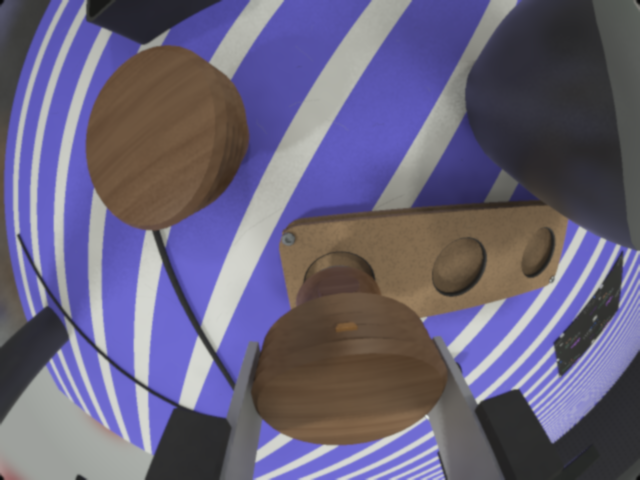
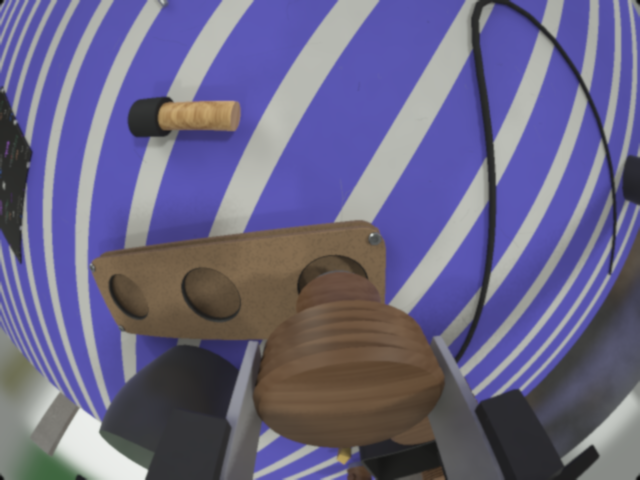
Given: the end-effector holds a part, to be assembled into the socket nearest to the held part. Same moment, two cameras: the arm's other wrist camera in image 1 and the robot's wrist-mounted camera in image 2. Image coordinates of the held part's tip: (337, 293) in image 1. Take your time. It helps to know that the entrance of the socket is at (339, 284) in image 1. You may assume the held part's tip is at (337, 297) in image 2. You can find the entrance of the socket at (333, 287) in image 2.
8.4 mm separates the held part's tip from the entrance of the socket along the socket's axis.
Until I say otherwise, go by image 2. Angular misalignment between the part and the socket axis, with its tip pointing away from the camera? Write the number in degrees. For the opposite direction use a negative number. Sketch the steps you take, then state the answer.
If it were straight, the part would be seen about 35° from end-on
It's seen about 34° from end-on
Its tail end leans 35 - 34 = 1° toward the camera, so its tip points away from the camera
Answer: 1
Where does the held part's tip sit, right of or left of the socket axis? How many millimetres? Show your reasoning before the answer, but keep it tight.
Tip at (337, 297), socket at (333, 287)
Gap along the axis ≈ 8.4 mm
Pushed straight in, it lands at (336, 288)
Its miss has a component of 2.8 px right
Scale that way ≈ 2.02 px/mm
Offset = 2.8 / 2.02 = 1.4 mm
Answer: 1.4 mm right
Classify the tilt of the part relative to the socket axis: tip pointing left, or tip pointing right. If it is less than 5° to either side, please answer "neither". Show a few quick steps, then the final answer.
Tip at (337, 297)
50 mm back along its center line: (348, 386)
If it were straight, that would be at (349, 387)
The difference has a component of 1.5 px left
At about 3.28 px/mm, that's 1.5 / 3.28 = 0.5 mm
Its tail end leans asin(0.5 / 50) = 1° that way, so its tip points right
Answer: neither
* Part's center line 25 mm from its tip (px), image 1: (342, 329)
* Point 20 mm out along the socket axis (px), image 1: (342, 308)
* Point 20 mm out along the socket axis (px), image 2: (336, 312)
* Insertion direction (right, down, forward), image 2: [-0.02, -0.36, 0.93]
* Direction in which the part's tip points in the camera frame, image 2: [-0.01, -0.35, 0.94]
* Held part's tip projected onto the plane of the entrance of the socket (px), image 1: (336, 284)
